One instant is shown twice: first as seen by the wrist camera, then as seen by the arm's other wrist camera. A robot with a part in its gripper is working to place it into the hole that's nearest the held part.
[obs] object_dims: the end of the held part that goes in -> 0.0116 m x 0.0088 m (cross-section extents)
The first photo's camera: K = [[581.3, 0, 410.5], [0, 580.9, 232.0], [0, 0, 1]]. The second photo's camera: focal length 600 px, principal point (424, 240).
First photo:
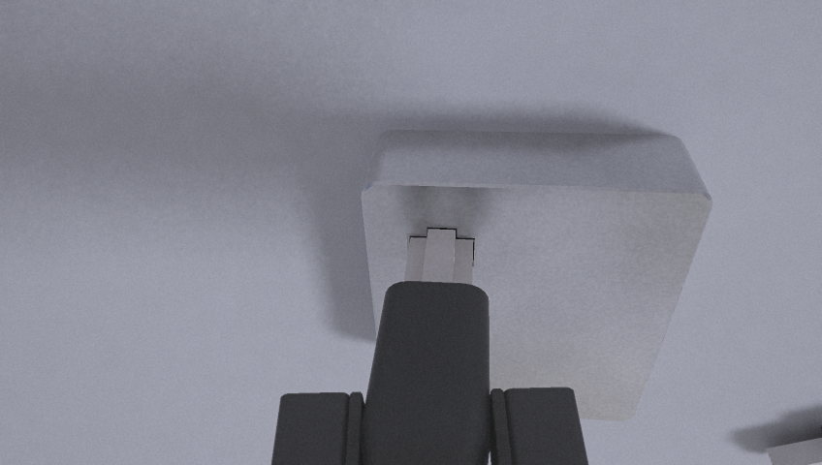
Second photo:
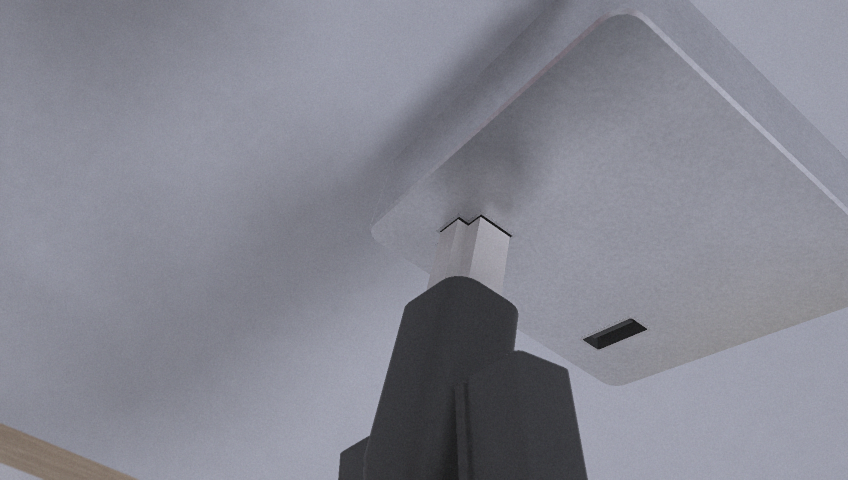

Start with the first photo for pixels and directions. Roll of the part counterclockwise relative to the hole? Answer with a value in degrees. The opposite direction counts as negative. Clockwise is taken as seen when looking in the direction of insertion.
0
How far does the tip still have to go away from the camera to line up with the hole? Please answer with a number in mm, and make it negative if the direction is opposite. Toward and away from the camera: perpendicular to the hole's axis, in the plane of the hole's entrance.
0.1
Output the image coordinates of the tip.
(441, 251)
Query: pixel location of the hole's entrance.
(441, 251)
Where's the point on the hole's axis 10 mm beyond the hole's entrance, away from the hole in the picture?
(438, 288)
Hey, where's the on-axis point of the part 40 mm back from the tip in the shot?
(425, 445)
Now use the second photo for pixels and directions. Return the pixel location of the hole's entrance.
(474, 240)
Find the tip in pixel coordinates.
(473, 241)
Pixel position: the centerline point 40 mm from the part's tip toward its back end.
(430, 462)
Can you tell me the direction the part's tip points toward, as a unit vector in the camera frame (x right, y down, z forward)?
[0.20, -0.73, 0.65]
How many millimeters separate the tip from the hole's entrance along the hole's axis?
0.2 mm
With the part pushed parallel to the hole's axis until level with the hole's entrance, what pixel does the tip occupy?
(473, 240)
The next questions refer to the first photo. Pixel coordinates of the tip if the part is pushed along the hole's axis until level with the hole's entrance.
(441, 250)
